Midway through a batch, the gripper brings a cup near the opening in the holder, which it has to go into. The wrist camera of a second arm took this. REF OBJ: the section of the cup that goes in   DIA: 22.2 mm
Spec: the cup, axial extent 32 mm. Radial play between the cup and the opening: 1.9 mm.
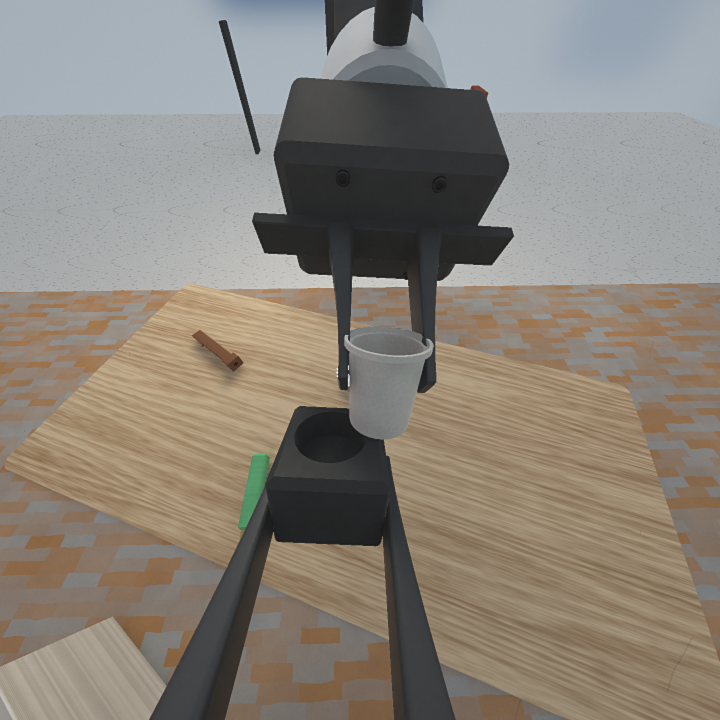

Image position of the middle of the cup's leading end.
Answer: (378, 418)

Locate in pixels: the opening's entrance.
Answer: (331, 433)

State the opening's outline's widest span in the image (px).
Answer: 73

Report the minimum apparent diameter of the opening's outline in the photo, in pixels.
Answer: 51

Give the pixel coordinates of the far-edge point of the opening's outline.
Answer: (335, 411)

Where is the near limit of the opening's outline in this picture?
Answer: (325, 462)

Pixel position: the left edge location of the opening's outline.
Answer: (295, 431)

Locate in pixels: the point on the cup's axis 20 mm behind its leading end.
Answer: (384, 371)

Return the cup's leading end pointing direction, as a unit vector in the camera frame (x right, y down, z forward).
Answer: [-0.05, 0.89, 0.44]

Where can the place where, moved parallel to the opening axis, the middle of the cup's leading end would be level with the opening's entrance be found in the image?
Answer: (378, 424)

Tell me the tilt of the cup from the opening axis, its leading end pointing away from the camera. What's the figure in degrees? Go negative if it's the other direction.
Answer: 0

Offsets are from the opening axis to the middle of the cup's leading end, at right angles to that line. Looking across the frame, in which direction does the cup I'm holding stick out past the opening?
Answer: To the right.

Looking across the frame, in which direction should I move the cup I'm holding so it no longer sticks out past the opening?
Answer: To the left.

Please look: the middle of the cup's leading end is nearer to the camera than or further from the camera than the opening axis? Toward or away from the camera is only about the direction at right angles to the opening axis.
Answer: further

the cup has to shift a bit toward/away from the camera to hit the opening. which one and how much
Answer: toward, 7.1 mm
